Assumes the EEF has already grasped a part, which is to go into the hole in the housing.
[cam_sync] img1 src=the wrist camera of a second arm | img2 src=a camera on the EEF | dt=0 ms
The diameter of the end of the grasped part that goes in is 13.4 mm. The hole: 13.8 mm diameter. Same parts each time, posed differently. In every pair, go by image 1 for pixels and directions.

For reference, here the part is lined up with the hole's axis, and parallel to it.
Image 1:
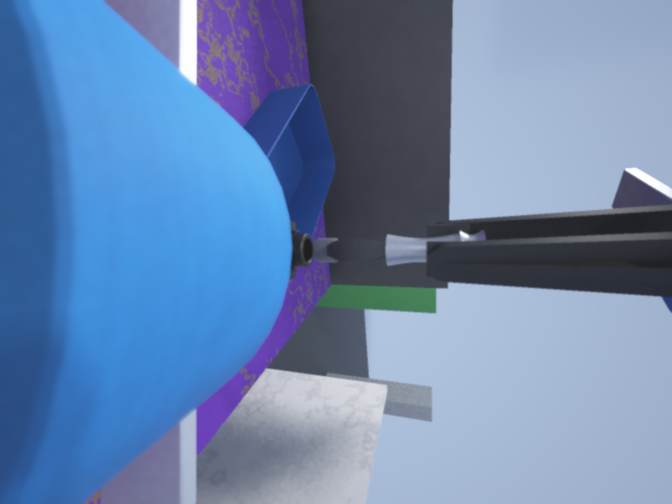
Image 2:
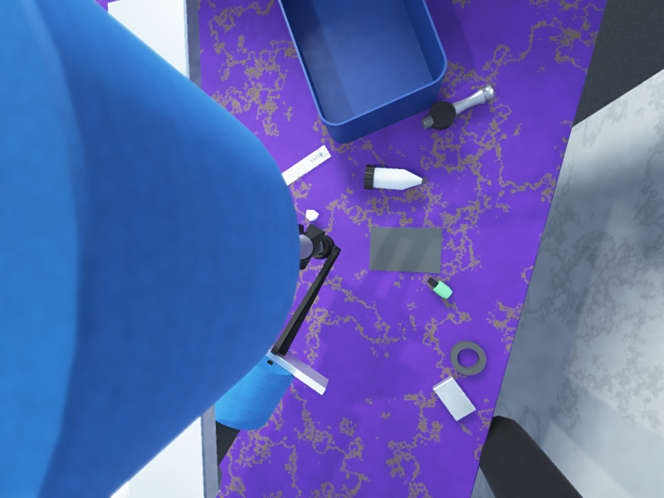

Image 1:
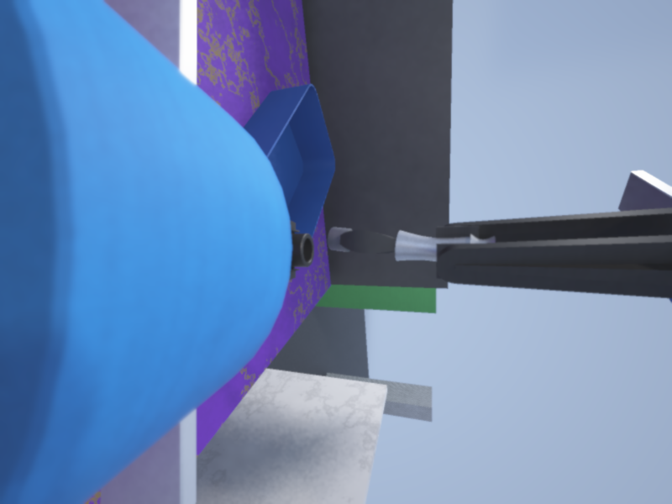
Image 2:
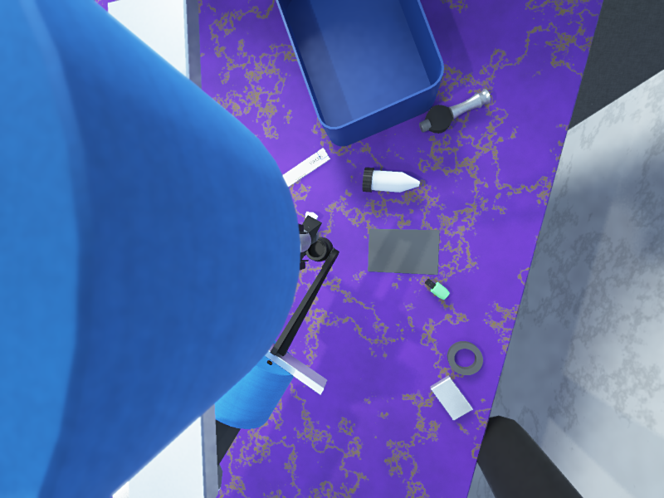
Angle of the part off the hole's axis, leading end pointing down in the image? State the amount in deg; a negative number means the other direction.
-6

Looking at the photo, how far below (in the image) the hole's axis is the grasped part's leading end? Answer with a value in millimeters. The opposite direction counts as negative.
-6.7
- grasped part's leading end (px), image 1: (332, 238)
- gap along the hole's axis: 11.1 mm

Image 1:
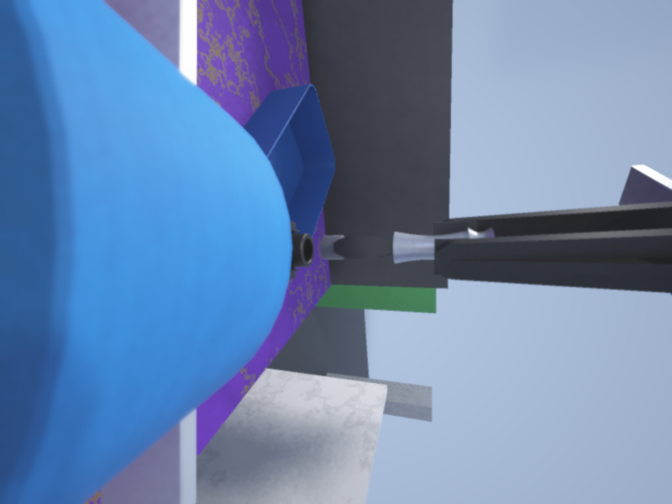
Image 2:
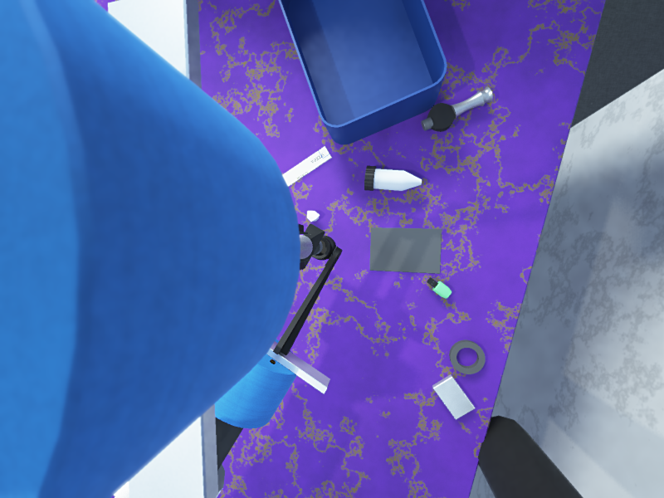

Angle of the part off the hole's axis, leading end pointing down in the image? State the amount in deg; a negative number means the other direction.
0

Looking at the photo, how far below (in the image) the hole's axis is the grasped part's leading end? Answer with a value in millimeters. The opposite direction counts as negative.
-1.5
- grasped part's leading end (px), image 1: (324, 247)
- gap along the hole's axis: 9.5 mm

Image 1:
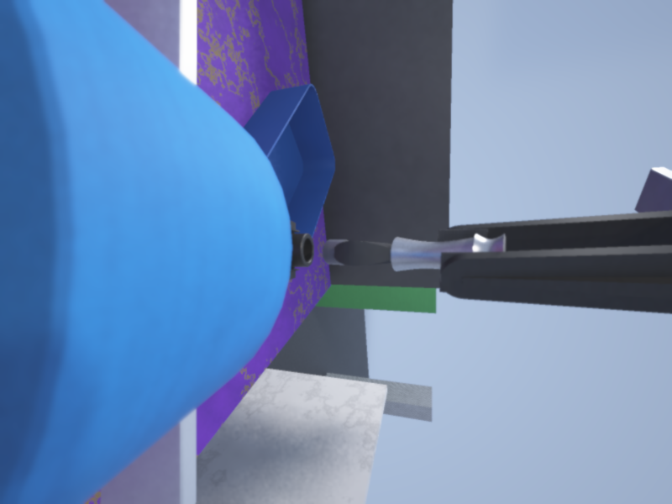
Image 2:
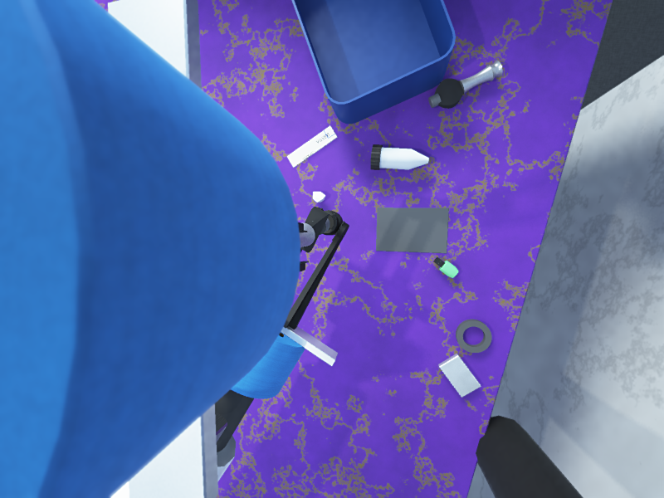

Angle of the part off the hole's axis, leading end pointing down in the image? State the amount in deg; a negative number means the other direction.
-1

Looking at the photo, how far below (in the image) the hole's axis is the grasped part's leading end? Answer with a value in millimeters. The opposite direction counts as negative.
1.0
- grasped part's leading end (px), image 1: (328, 251)
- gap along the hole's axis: 12.9 mm

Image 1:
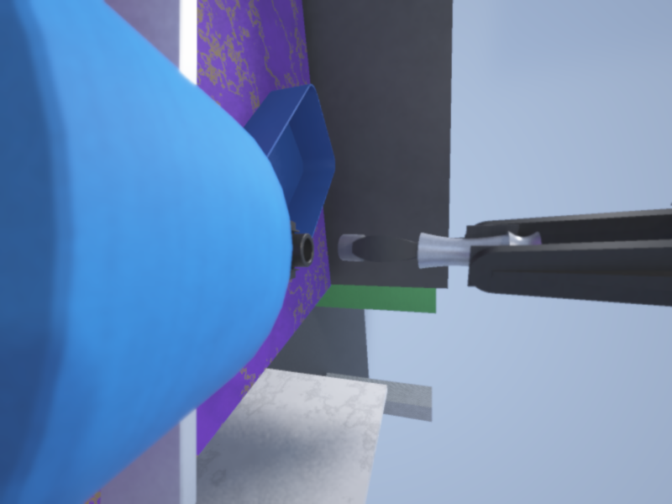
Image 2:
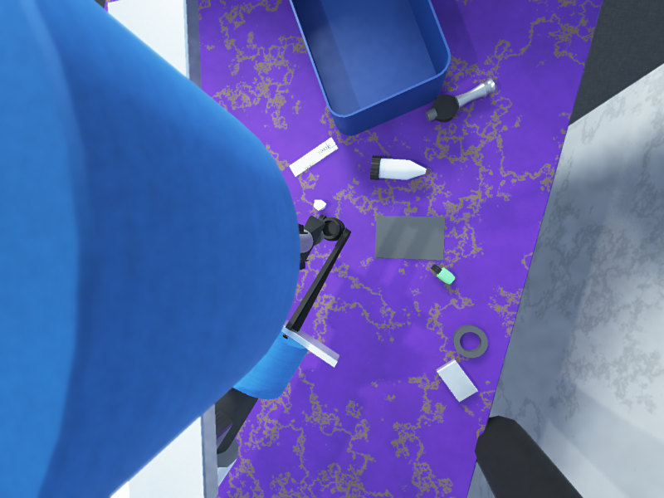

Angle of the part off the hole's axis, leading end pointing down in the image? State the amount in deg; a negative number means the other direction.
-3

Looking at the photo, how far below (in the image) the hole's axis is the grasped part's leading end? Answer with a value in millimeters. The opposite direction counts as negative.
-1.6
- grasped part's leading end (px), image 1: (342, 247)
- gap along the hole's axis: 23.2 mm
